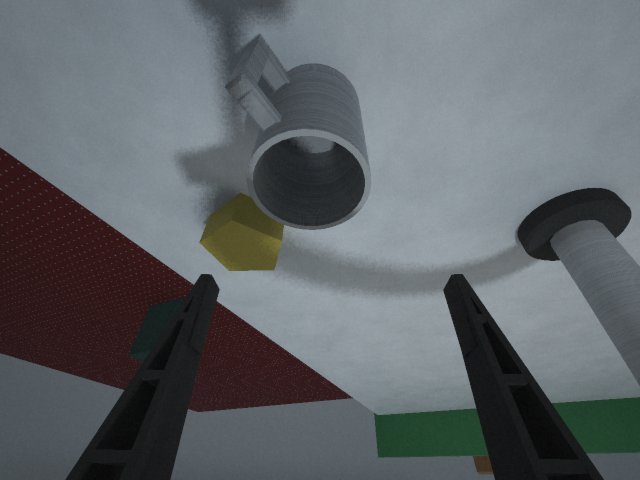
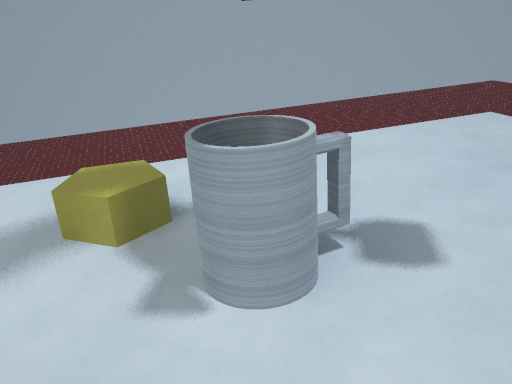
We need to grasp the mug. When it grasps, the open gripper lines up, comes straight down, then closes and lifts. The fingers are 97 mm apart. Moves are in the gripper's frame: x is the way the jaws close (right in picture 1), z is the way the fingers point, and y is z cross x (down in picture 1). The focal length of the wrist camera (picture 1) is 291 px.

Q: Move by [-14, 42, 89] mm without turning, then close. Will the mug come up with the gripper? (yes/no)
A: no

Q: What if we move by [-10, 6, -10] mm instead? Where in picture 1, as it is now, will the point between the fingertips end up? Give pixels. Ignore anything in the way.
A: [306, 310]

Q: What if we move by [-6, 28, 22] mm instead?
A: [318, 276]

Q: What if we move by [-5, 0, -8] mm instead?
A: [318, 299]

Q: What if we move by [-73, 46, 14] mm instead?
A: [203, 306]

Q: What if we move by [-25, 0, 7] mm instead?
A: [273, 269]

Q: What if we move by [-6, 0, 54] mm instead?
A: [319, 198]

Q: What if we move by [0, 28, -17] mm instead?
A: [330, 348]

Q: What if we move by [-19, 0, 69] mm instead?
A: [297, 181]
